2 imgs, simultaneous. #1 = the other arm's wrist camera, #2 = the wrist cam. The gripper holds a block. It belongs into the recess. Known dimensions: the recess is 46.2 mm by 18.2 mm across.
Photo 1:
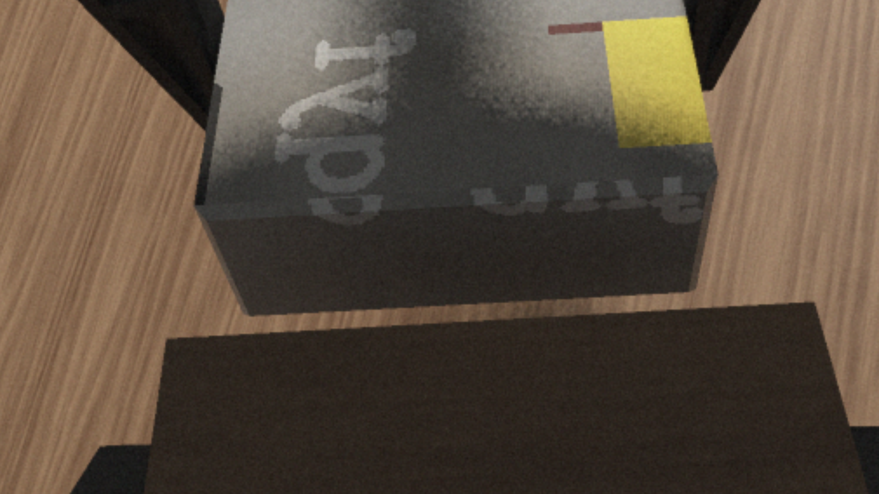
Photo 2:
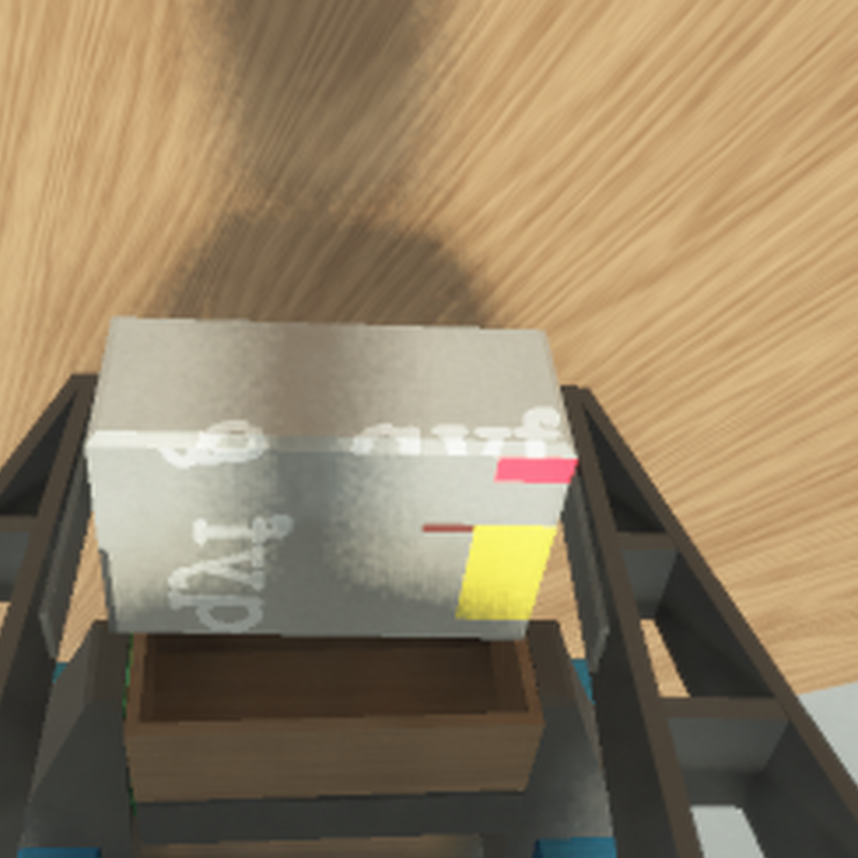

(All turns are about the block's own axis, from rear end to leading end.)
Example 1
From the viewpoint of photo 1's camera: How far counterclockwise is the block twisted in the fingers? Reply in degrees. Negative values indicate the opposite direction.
-2
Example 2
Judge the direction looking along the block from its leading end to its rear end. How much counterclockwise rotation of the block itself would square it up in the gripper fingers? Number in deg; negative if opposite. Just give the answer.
2
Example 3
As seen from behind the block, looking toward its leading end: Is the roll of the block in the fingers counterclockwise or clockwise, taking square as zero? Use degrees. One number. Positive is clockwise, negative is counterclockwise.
-2
